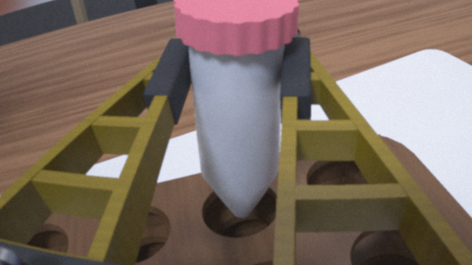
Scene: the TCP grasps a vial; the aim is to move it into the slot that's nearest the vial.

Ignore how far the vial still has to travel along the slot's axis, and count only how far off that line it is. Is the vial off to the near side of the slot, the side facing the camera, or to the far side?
near

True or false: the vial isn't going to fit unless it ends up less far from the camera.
False

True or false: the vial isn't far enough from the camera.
True

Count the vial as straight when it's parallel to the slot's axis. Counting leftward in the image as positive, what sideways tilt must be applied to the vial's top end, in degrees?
7°

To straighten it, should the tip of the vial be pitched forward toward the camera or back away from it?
The tip should be pitched forward toward the camera.
